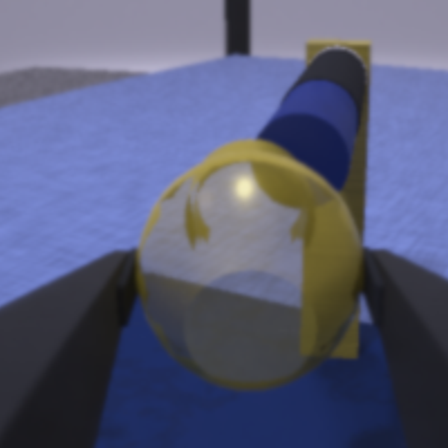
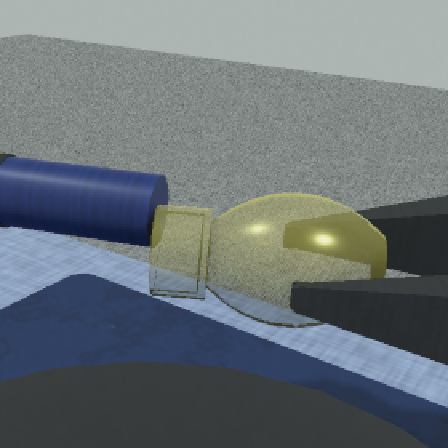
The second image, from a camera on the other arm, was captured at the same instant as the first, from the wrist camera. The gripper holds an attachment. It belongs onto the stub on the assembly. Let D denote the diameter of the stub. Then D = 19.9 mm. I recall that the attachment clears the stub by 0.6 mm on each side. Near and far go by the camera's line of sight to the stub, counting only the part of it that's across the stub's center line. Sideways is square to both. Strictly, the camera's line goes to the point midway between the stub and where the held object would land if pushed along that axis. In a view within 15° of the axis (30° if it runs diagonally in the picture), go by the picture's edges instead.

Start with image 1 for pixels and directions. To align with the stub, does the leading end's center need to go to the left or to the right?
right

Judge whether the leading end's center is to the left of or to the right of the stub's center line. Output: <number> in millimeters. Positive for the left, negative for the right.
5.7

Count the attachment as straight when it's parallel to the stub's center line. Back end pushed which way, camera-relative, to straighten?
Away from the camera.

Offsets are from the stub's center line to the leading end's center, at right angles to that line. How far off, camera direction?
10.7 mm too far from the camera.
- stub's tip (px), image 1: x=300, y=162
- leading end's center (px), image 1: x=249, y=197
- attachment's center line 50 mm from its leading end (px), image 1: x=250, y=305
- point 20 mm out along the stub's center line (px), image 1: x=287, y=190
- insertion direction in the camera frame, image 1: [0.17, -0.29, 0.94]
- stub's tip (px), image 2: x=158, y=211
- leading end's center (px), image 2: x=154, y=250
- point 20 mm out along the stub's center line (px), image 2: x=230, y=221
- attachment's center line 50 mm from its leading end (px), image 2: x=347, y=265
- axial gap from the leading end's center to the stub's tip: 2.2 mm
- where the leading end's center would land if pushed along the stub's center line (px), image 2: x=146, y=249
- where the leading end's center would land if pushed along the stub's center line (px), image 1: x=251, y=194
